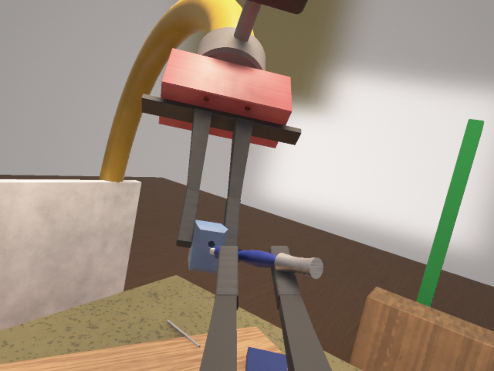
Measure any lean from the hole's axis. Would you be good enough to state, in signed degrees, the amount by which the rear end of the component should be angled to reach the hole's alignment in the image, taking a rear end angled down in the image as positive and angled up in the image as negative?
+2°
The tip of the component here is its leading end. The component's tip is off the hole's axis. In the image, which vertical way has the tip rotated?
Down
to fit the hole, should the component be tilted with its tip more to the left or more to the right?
right
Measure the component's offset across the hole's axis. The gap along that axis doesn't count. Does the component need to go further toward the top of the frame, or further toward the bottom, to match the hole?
Further toward the top
